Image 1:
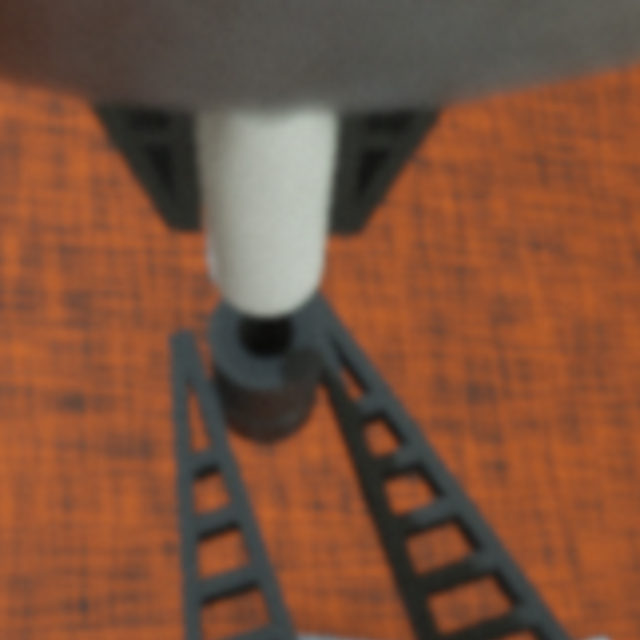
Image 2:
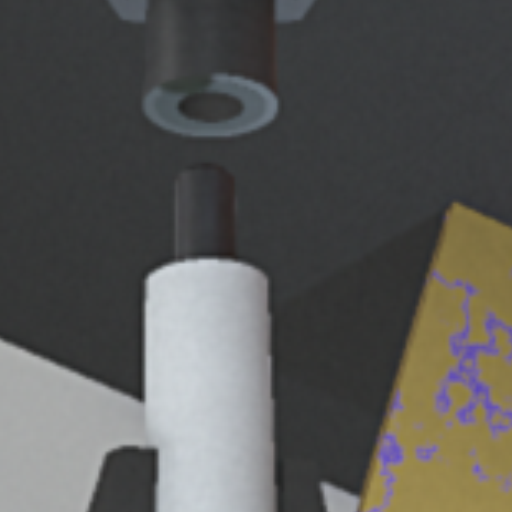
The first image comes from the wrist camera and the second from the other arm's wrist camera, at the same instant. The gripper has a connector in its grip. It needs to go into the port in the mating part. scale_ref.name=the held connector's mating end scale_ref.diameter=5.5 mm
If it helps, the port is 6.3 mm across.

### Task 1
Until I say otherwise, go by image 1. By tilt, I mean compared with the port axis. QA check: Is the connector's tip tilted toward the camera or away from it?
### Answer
The tip is tilted 3° away from the camera.
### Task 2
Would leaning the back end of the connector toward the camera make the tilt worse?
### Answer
Yes
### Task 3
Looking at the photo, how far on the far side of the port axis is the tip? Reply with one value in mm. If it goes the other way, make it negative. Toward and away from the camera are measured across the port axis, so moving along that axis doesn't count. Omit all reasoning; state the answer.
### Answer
1.9
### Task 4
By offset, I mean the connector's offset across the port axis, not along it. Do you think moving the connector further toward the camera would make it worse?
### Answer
No
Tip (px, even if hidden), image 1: [265, 296]
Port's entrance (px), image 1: [266, 332]
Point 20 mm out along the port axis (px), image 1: [267, 262]
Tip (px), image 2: [205, 173]
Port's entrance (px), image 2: [210, 107]
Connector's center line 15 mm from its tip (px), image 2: [207, 326]
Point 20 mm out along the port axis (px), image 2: [209, 312]
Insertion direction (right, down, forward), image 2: [0.00, -0.89, 0.46]
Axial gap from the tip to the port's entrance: 5.9 mm
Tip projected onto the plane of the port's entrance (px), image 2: [205, 115]
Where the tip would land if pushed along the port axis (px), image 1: [265, 315]
